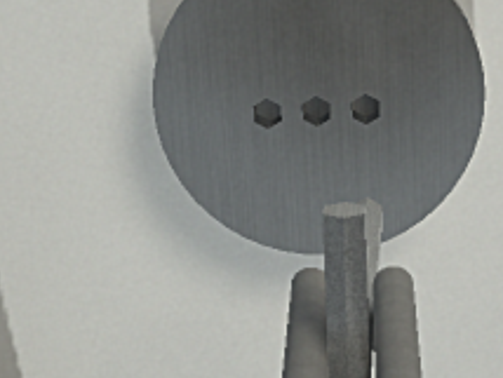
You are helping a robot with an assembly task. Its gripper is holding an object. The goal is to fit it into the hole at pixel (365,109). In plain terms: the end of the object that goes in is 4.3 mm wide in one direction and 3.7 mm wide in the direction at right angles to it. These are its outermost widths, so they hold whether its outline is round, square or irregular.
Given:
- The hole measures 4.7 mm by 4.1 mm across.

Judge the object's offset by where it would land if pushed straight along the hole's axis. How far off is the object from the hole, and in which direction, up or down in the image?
5.7 mm down

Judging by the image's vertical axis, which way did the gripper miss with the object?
Down

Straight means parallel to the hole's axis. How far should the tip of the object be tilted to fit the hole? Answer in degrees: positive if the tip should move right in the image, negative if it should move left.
-2.1°

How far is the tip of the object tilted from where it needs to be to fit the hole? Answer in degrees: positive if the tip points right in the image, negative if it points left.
+2.1°

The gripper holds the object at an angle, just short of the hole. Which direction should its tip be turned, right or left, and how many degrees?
Left, 2.1 degrees
